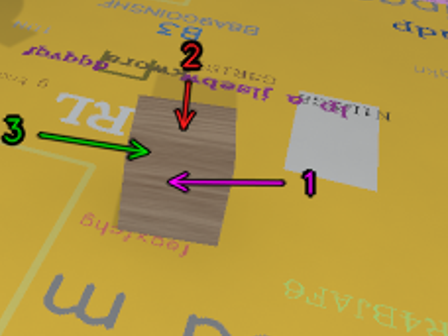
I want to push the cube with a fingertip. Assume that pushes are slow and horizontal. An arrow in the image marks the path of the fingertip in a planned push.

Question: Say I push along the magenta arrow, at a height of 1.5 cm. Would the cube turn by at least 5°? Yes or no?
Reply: Yes
